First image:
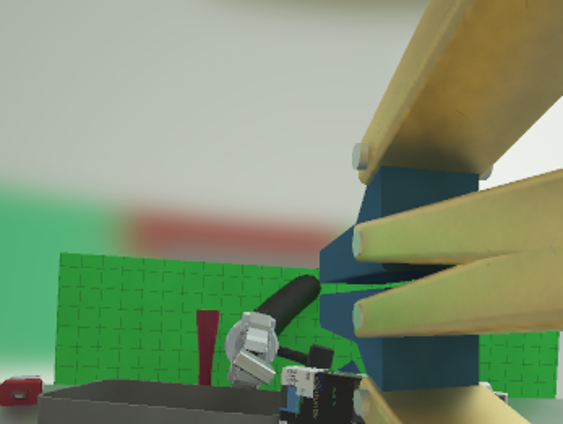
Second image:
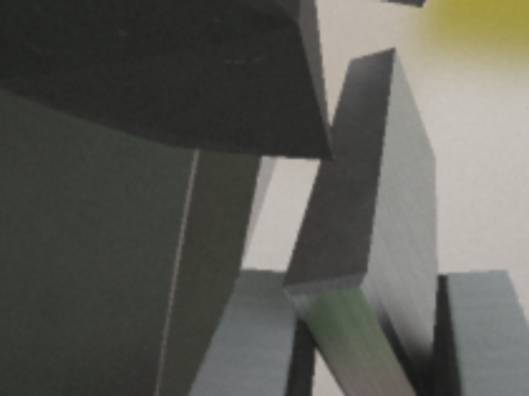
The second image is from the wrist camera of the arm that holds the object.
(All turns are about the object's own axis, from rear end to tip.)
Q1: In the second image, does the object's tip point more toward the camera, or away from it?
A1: Away
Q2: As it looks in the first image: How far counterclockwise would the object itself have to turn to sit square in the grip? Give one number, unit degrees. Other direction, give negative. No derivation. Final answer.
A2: 18.8
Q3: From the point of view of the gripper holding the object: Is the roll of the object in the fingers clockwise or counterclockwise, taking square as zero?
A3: Counterclockwise
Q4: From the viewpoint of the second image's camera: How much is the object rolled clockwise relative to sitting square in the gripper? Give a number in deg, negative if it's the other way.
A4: -18.8
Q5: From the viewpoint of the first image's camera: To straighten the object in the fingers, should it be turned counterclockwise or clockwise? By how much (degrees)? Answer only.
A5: 18.8 degrees counterclockwise
